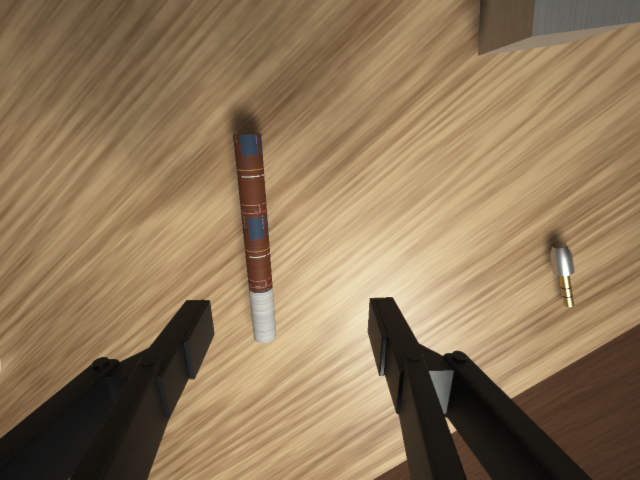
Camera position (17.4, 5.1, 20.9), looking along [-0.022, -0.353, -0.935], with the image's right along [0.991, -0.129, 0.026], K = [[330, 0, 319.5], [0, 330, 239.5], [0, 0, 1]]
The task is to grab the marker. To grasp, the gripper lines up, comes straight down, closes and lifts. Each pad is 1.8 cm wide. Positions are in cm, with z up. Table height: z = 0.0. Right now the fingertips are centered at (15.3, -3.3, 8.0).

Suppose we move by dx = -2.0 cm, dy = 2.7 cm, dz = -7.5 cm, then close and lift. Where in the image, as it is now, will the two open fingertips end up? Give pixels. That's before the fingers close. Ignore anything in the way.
(204, 218) and (315, 217)

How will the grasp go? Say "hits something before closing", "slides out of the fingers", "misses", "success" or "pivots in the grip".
success

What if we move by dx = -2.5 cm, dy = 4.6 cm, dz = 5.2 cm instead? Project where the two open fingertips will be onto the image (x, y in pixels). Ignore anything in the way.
(17, 295) and (292, 291)

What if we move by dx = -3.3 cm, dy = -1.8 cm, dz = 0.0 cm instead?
(153, 357) and (302, 354)

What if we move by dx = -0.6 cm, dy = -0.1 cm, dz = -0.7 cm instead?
(205, 311) and (354, 309)

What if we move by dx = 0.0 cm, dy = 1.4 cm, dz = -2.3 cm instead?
(218, 268) and (358, 266)

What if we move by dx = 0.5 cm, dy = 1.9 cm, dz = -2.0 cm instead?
(225, 259) and (369, 258)

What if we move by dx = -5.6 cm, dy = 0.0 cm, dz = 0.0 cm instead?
(92, 332) and (248, 330)

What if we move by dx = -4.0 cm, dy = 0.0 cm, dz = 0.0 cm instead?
(126, 328) and (282, 325)

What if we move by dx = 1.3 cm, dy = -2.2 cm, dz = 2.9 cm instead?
(237, 400) and (415, 397)
